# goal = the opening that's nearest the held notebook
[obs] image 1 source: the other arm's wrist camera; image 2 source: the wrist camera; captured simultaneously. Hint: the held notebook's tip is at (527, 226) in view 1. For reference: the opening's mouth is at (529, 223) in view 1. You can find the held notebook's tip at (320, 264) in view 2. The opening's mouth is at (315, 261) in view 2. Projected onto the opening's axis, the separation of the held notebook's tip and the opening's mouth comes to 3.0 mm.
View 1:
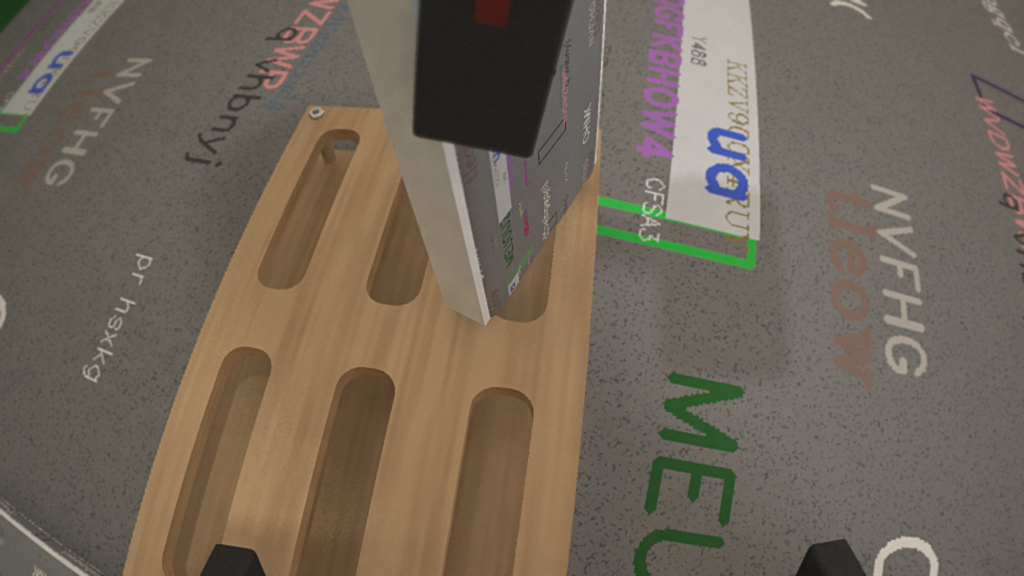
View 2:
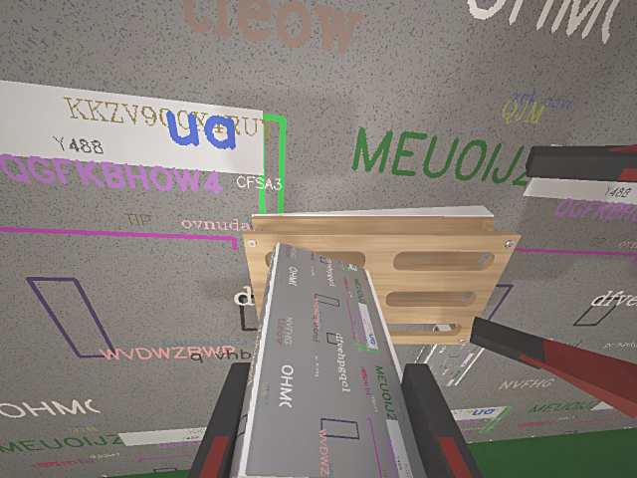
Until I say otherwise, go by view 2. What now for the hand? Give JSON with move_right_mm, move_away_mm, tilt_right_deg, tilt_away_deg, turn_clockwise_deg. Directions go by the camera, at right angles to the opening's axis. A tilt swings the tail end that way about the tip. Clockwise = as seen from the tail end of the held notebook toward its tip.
{"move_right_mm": -3.6, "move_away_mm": -0.3, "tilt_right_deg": -3, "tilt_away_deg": -5, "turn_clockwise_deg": -23}
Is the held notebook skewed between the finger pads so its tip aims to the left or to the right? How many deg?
left, 3°
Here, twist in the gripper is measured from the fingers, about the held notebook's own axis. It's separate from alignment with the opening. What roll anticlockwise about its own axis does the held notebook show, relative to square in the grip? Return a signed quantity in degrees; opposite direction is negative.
-23
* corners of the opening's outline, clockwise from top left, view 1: (517, 143), (564, 148), (544, 325), (485, 317)
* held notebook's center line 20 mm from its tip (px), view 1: (524, 178)
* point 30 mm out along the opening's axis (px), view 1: (535, 146)
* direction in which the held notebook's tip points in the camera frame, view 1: [0.06, 0.50, 0.86]
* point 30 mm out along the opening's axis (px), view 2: (314, 294)
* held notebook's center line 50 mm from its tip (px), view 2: (327, 336)
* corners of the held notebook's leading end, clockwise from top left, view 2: (276, 240), (369, 269), (358, 283), (269, 258)
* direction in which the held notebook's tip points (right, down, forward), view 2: [-0.05, -0.57, 0.82]
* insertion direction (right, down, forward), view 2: [0.00, -0.51, 0.86]
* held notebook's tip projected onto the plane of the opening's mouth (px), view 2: (320, 261)
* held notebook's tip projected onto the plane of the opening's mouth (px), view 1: (527, 232)
